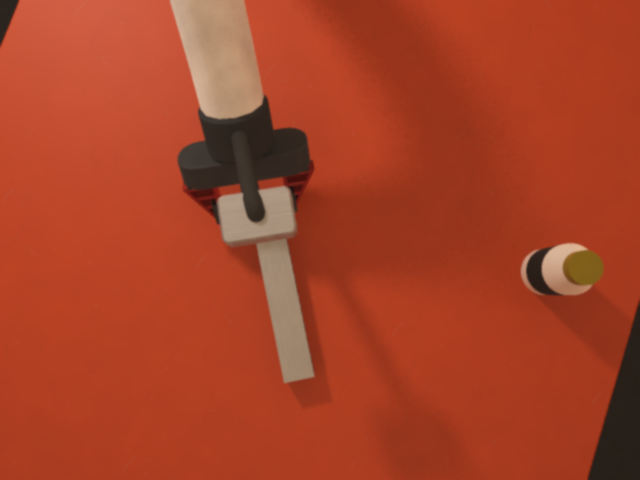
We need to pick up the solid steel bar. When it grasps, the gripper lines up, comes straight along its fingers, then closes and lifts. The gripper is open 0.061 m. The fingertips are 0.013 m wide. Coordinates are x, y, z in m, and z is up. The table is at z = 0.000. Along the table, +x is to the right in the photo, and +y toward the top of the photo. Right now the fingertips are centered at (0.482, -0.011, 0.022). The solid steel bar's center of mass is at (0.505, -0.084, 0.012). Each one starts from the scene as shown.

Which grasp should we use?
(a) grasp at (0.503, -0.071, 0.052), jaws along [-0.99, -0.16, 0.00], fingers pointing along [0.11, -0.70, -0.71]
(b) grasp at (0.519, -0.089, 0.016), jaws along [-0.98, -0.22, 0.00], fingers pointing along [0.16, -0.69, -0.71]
(b)

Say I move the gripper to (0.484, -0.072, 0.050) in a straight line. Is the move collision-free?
Yes.

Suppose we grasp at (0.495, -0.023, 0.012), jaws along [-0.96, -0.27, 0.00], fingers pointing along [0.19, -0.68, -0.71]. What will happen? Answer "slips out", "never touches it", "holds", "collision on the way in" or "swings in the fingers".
swings in the fingers

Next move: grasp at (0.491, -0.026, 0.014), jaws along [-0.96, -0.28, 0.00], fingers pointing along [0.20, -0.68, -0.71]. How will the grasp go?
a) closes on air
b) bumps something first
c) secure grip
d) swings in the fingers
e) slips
d

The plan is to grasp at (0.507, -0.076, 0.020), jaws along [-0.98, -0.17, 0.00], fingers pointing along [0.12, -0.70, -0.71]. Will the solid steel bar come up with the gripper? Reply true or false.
true

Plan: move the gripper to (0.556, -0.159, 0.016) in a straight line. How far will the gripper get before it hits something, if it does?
About 0.093 m
